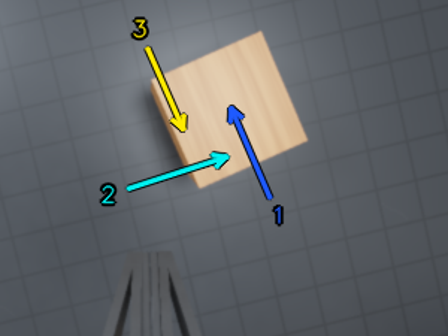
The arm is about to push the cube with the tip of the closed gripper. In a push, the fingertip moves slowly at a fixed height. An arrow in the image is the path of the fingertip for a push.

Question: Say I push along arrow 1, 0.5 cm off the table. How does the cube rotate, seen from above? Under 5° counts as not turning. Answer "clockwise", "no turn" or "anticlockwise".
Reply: anticlockwise
